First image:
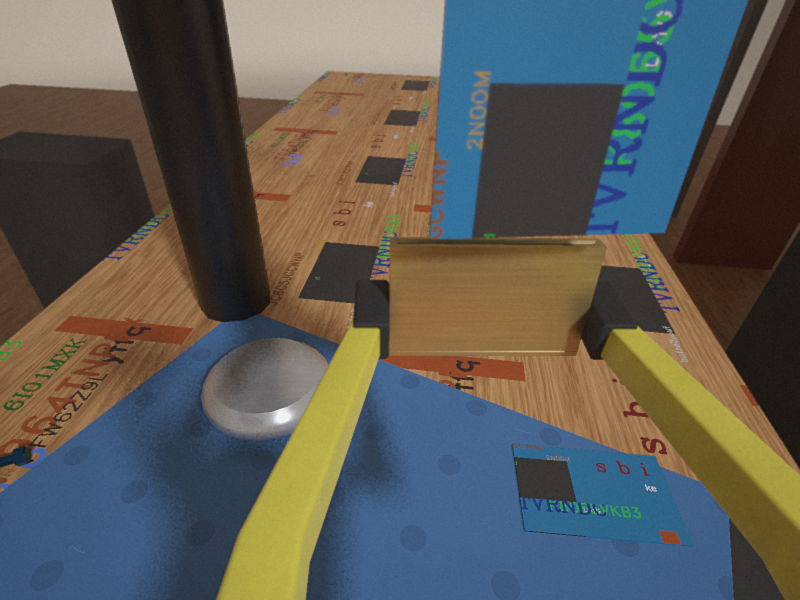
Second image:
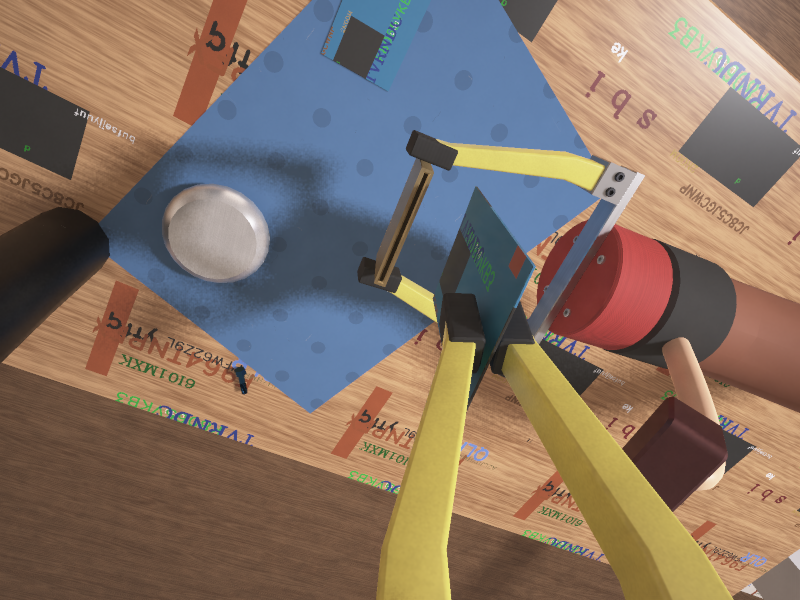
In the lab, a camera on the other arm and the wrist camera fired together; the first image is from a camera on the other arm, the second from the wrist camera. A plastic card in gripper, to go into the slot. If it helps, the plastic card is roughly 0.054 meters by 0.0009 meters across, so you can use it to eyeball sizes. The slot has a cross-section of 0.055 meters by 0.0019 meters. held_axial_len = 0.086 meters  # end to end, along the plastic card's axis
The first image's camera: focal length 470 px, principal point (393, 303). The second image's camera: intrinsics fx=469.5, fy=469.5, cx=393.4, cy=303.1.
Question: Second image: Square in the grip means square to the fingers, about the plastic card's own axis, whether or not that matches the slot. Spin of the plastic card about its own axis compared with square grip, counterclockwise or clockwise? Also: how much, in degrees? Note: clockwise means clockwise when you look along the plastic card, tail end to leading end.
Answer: Clockwise, 14 deg
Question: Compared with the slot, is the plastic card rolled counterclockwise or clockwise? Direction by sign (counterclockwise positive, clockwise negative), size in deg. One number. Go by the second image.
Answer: 5
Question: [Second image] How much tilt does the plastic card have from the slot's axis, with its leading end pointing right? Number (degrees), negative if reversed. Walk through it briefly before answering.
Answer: Leading end at (453, 245)
50 mm back along its center line: (472, 295)
If it were straight, that would be at (470, 295)
The difference has a component of 1.8 px right
At about 2.94 px/mm, that's 1.8 / 2.94 = 0.6 mm
Its tail end leans asin(0.6 / 50) = 1° that way, so its leading end points left
Answer: -1
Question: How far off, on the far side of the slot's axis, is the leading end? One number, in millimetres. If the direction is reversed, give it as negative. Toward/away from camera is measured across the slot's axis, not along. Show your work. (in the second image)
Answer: The second image: leading end at (453, 245), slot at (402, 230)
The first image: leading end at (549, 235), slot at (497, 242)
Let g be the gap along the axis, d the offset away from the second image's camera, and s the offset to the right in the second image
s ≈ 21.2 mm
In the second image it looks 7.6 mm out along the axis: 0.31 g + 0.94 d - 0.15 s = 7.6
In the first image it looks 2.7 mm out along the axis: 0.92 g - 0.3 d - 0.26 s = 2.7
Solving: g = 11.4 mm, d = 7.7 mm
Answer: 7.7
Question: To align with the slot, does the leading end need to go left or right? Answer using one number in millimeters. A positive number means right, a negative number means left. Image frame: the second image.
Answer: -21.2
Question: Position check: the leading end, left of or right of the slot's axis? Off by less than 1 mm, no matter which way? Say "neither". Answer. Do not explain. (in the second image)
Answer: Right
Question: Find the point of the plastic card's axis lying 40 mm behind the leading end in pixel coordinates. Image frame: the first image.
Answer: (594, 27)
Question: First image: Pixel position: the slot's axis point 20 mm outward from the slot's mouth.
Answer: (507, 169)
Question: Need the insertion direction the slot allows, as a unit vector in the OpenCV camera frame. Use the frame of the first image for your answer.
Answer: [-0.02, 0.85, 0.53]
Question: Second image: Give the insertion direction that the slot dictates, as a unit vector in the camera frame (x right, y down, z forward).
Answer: [0.00, -0.45, 0.89]
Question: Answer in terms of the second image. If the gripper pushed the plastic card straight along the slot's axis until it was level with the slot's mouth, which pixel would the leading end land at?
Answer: (450, 237)
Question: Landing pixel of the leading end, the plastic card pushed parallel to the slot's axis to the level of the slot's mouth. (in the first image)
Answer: (539, 281)
